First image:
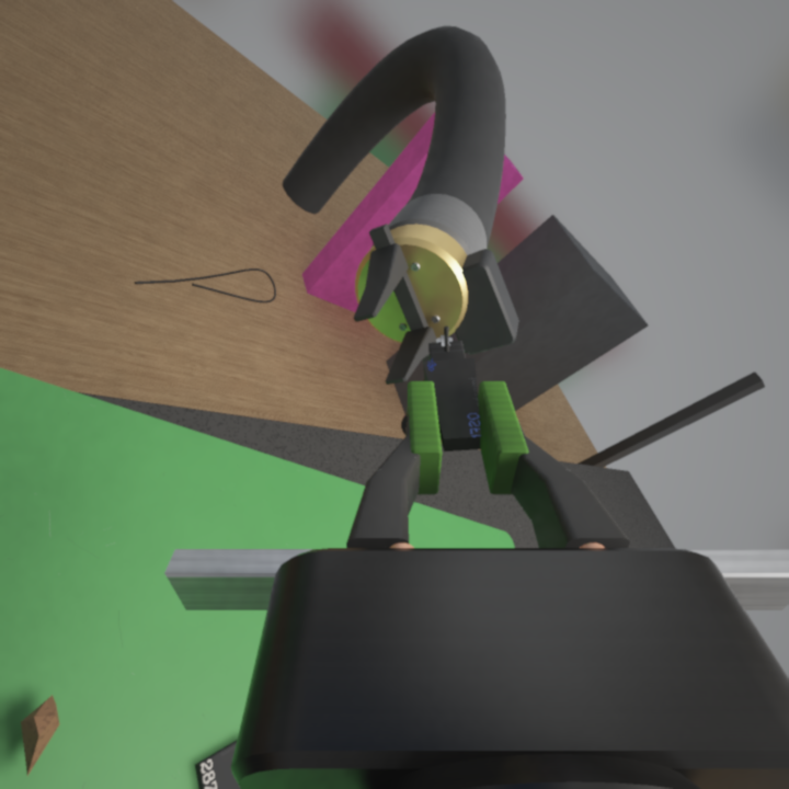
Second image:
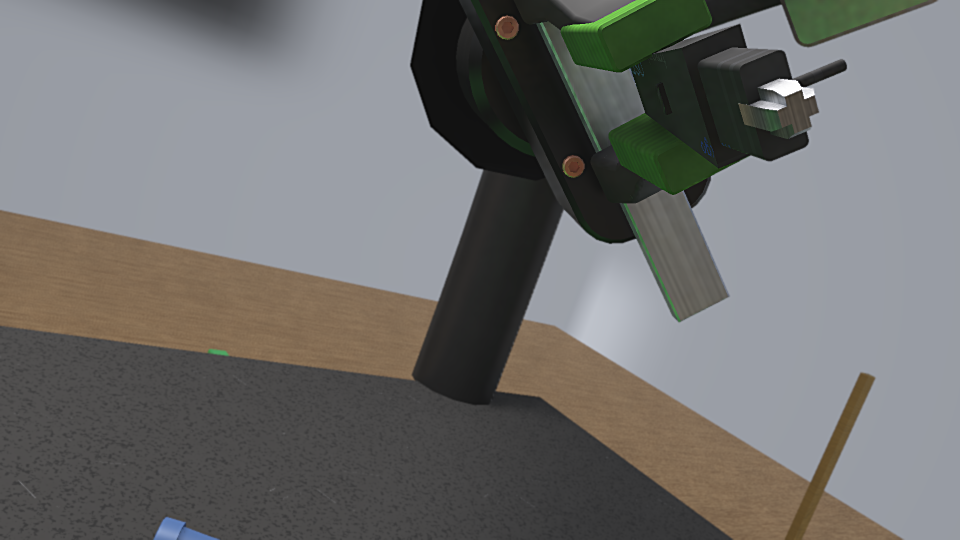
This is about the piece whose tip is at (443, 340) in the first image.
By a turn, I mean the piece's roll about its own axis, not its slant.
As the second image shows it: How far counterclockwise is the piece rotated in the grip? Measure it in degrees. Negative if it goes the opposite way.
-5.3

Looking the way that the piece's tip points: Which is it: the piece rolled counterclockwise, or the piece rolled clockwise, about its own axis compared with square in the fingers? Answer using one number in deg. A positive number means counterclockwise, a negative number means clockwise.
5.3

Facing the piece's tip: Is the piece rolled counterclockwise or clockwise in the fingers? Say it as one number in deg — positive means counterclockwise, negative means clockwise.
-5.3

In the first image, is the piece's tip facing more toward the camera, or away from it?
Away

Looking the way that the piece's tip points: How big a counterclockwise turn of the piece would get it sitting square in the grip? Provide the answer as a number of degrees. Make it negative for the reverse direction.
-5.3

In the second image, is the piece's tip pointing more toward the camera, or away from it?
Toward
